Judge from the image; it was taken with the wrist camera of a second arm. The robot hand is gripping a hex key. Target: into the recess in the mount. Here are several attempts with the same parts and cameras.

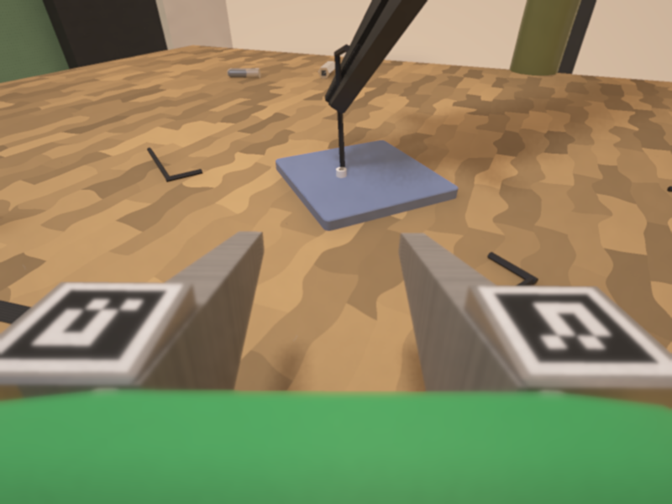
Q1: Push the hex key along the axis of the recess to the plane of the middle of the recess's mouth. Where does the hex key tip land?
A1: (342, 170)

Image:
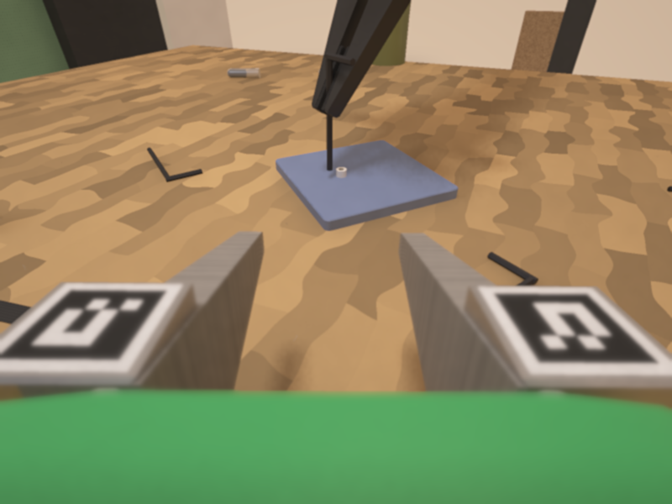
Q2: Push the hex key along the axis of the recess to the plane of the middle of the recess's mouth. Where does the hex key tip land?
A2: (329, 171)

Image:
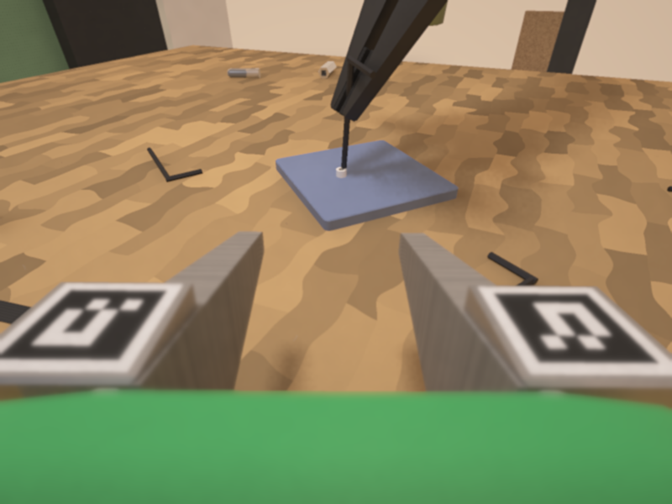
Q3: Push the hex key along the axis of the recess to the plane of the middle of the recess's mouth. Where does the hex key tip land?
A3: (343, 168)
